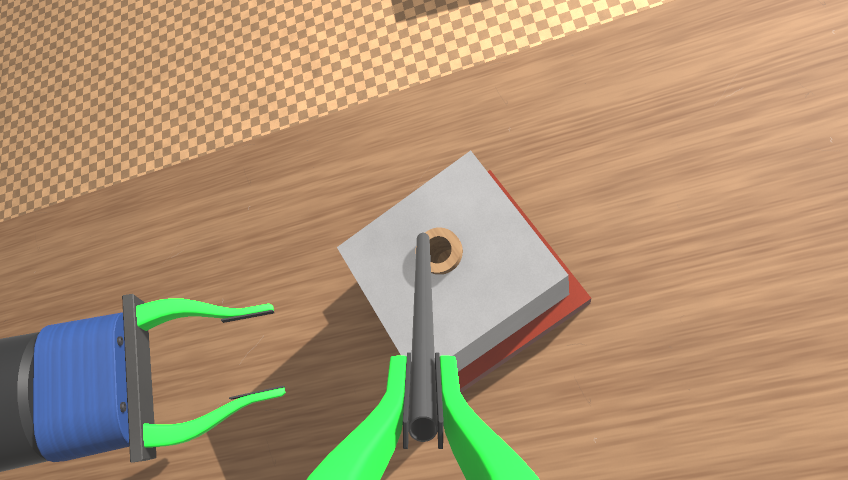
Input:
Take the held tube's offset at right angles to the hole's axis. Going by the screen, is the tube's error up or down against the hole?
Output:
The error is down on the screen.
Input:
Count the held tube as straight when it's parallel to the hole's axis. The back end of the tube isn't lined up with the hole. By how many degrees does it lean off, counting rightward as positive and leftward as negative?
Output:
+13°
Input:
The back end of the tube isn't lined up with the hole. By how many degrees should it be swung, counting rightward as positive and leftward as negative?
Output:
-13°
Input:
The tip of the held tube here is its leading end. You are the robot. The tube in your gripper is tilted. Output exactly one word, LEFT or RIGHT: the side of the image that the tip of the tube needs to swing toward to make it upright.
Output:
RIGHT
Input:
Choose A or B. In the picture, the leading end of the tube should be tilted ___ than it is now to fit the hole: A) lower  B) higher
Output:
A
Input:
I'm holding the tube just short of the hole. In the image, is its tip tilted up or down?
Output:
Up
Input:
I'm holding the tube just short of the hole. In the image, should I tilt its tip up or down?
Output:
Down
